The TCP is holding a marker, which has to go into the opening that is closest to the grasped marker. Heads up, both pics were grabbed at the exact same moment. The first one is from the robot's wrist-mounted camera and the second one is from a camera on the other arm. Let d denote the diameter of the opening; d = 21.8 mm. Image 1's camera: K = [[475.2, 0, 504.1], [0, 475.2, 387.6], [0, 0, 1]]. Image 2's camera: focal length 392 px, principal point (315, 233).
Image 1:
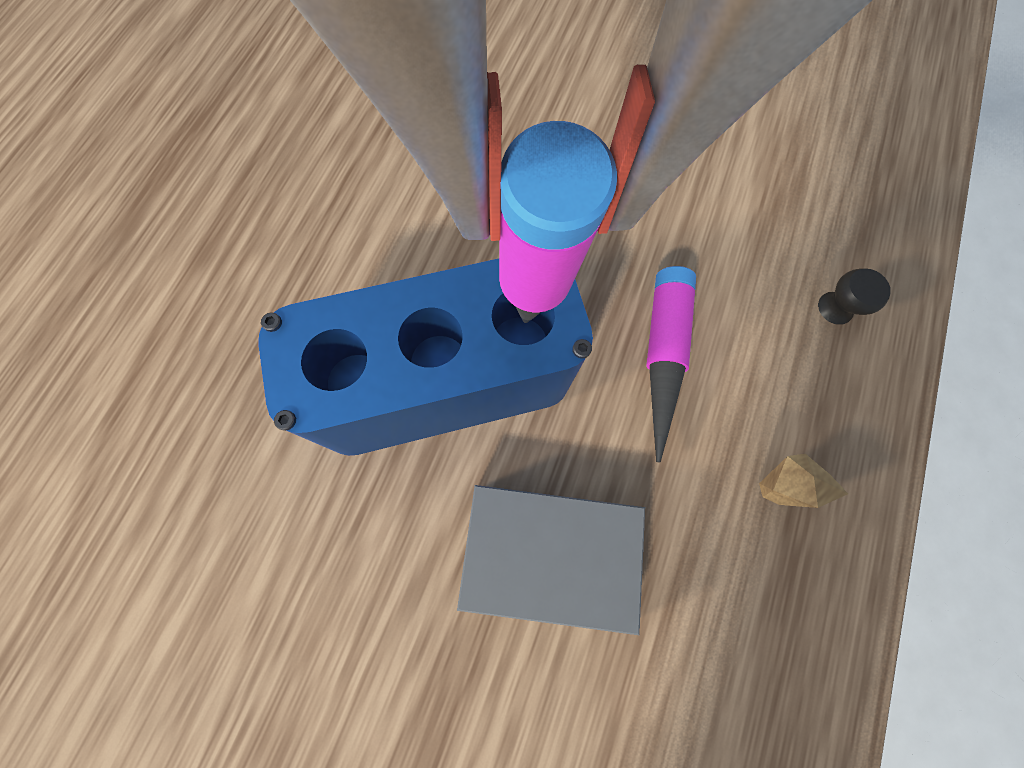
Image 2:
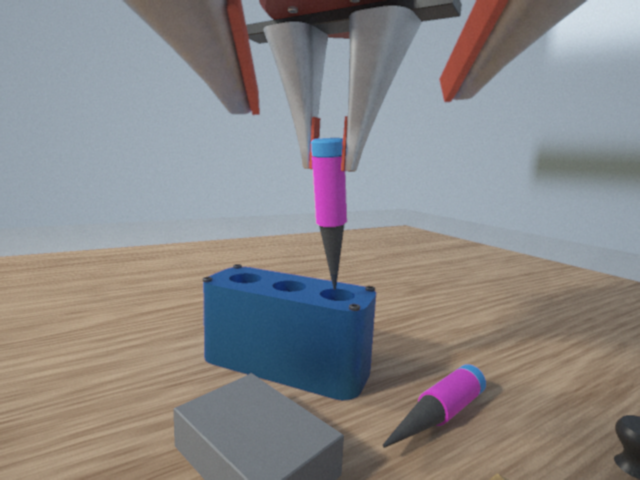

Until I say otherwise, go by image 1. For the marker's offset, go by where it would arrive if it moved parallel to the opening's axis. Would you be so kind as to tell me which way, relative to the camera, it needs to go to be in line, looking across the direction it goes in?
Away from the camera
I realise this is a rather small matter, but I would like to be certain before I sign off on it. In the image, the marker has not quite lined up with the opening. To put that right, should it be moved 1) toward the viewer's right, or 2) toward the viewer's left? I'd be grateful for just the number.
2
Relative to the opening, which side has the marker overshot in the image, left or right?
Right
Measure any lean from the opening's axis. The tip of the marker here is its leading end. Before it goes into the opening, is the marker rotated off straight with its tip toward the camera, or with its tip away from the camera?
It's rotated with its tip away from the camera.
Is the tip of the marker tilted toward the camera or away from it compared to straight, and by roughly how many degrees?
Away from the camera, 9°
